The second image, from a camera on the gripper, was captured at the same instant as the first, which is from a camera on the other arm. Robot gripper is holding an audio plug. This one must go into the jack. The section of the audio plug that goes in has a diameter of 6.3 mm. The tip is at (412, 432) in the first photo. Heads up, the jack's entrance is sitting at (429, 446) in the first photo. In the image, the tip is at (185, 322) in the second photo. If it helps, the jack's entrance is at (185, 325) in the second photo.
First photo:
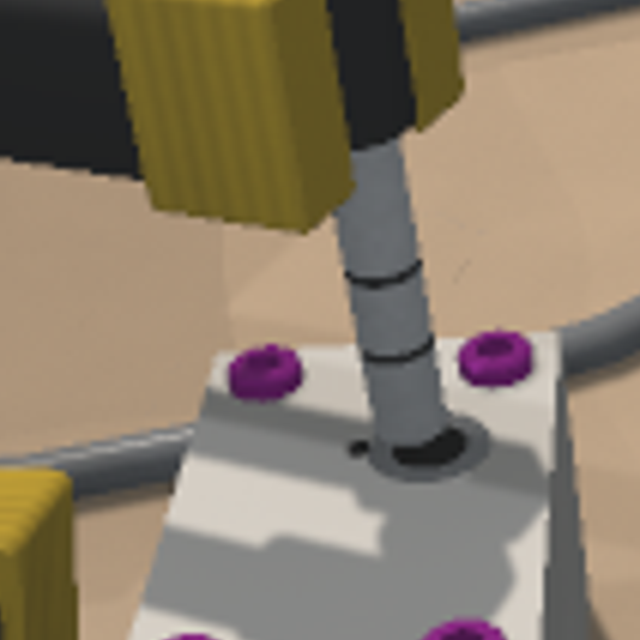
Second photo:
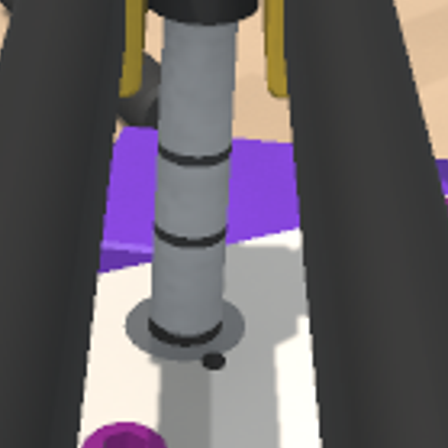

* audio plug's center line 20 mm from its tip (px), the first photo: (376, 231)
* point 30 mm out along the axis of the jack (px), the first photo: (382, 131)
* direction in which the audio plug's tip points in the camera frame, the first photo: [0.12, 0.84, 0.53]
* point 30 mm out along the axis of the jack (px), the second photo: (188, 7)
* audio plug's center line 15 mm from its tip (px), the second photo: (193, 165)
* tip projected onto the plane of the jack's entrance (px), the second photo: (185, 335)
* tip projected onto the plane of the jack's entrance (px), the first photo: (414, 443)
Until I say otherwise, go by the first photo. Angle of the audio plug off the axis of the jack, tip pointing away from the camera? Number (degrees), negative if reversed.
2
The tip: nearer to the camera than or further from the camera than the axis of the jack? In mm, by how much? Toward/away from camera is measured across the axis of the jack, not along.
1 mm further
